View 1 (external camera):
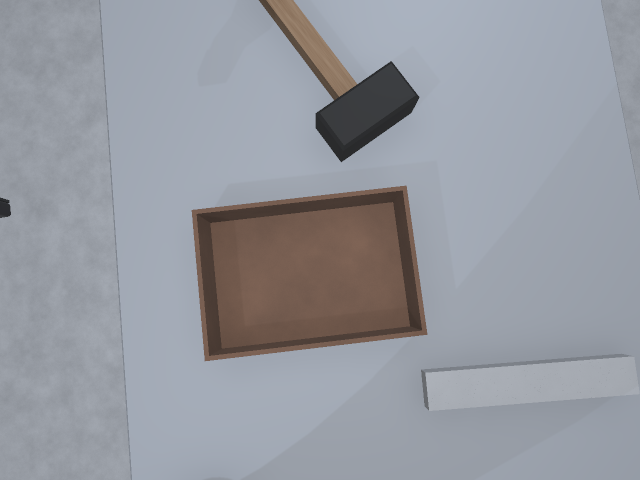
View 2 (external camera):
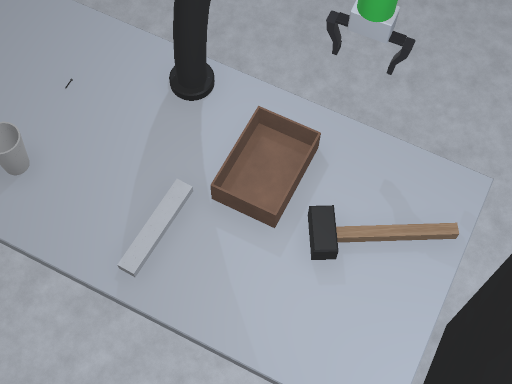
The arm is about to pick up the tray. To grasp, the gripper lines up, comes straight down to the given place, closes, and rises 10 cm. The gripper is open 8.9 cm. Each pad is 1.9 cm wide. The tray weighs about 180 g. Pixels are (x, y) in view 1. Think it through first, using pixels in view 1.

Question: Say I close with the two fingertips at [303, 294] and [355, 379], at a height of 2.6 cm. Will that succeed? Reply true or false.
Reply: Way in: clear.
The fingers overlap it by 3.0 cm from their tips.
Width at the pads: 1.2 cm
Once gripped, the pads press on it head-on.
Weight: about 180 g
Center of mass: [308, 273], 6.5 cm horizontally from the middle of where it's gripped
The pads can hold that.
Answer: true
